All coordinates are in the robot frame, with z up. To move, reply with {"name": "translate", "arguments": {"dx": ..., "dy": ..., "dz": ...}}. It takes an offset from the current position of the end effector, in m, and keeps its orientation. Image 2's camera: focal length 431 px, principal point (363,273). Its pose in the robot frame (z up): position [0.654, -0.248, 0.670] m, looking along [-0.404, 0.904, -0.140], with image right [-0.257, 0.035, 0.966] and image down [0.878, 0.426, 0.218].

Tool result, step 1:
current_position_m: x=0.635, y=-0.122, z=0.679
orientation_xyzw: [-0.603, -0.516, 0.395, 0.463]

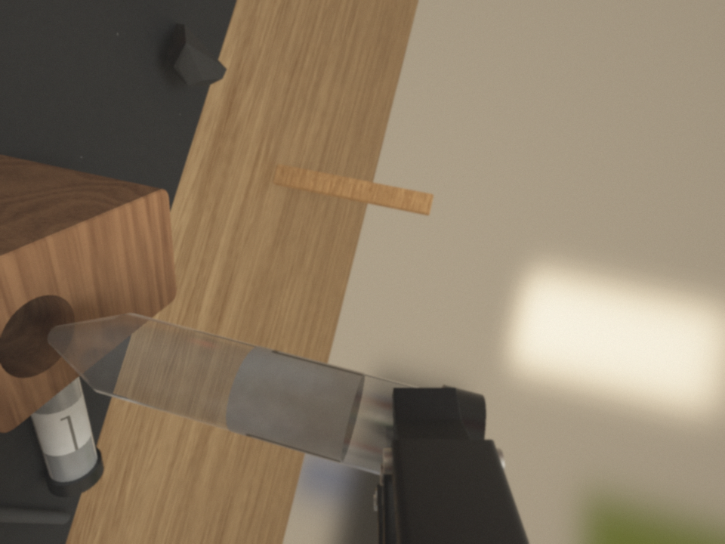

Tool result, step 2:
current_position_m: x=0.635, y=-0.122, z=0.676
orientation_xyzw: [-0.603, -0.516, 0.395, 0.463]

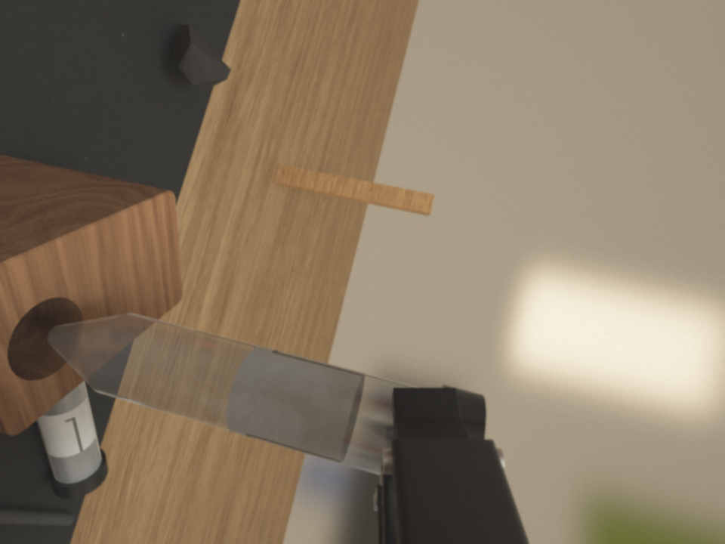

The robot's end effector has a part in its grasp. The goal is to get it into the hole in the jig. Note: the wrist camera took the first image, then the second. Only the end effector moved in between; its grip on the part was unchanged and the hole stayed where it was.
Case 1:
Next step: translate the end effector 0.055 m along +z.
{"name": "translate", "arguments": {"dx": 0.000, "dy": 0.000, "dz": 0.055}}

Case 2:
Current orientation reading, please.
[-0.603, -0.516, 0.395, 0.463]

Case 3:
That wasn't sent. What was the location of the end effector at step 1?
x=0.635, y=-0.122, z=0.679
